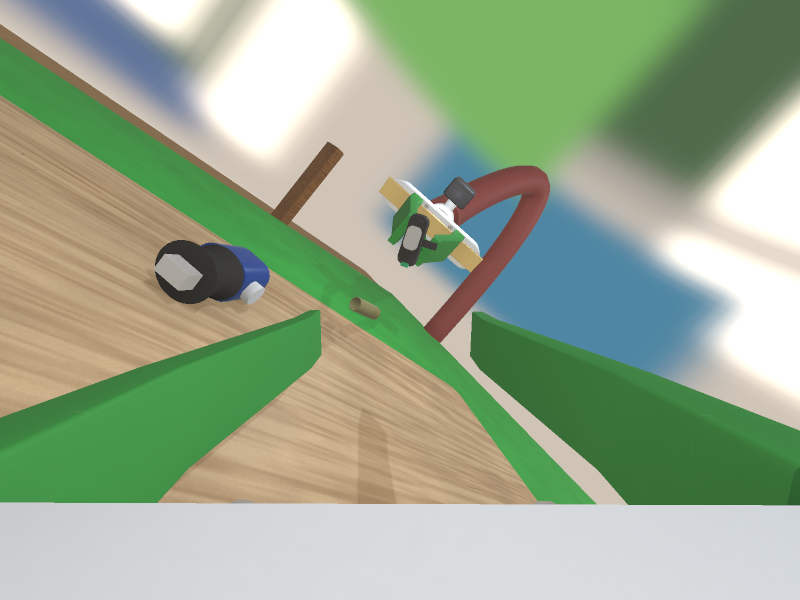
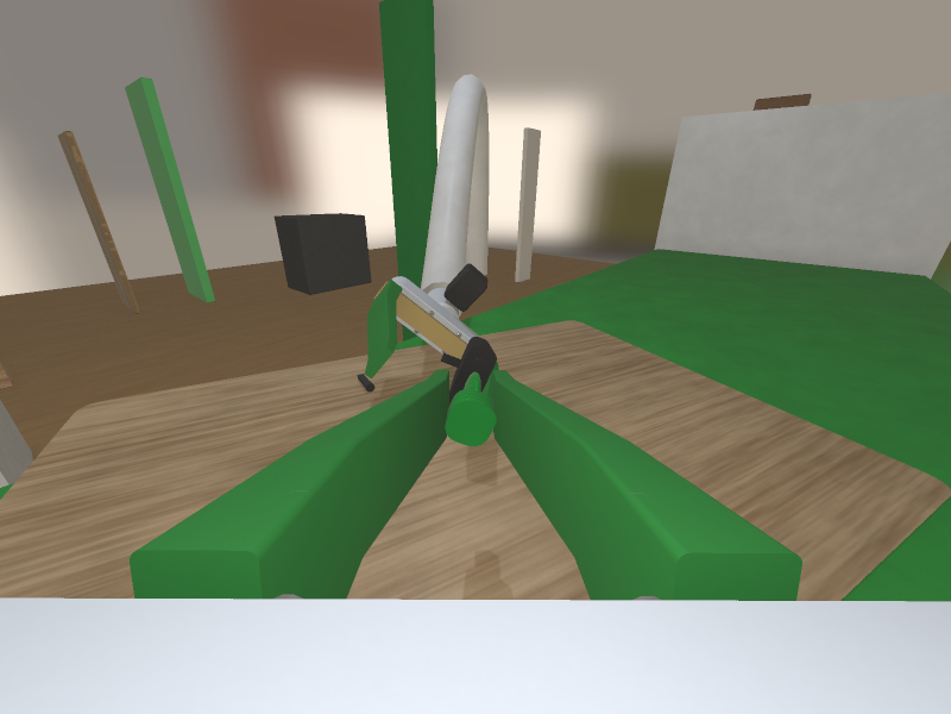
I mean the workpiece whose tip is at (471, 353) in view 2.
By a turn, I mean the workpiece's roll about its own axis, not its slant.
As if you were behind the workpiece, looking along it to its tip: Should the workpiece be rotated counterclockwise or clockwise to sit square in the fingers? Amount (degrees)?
22.2° counterclockwise

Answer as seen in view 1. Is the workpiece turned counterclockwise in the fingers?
yes

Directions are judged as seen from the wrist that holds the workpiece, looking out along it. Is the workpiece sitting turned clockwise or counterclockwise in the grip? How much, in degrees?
22.2° clockwise
